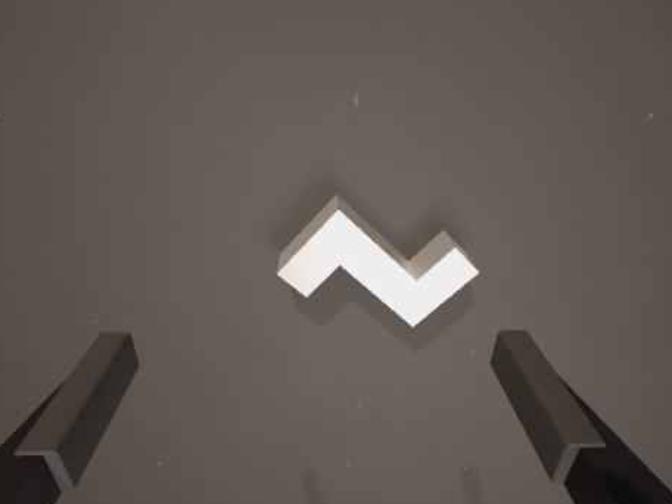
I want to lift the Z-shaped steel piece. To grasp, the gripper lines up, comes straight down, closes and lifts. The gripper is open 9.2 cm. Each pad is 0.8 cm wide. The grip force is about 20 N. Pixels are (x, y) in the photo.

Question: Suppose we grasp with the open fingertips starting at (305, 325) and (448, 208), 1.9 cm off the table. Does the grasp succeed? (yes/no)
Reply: yes
